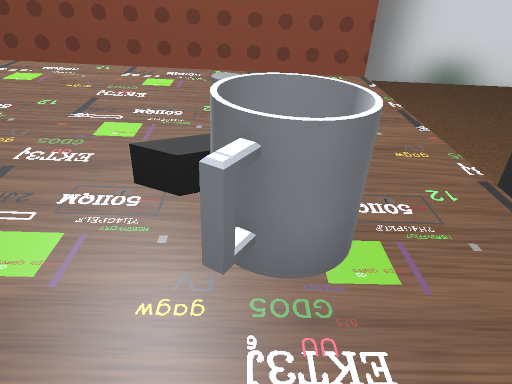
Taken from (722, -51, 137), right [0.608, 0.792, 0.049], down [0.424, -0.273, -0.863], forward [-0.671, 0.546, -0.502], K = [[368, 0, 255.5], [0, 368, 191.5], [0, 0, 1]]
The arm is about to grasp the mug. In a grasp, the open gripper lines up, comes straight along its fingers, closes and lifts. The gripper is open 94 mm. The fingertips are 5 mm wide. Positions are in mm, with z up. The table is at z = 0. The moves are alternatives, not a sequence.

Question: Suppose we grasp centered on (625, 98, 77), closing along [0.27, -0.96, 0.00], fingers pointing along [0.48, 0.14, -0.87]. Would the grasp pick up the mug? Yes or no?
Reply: No

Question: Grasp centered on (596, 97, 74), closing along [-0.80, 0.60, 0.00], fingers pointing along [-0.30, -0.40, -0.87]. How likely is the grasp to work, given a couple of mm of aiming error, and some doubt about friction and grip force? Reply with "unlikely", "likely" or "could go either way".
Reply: could go either way

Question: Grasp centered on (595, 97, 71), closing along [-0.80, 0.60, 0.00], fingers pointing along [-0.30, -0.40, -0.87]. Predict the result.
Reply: It's held firmly, and lifts cleanly.
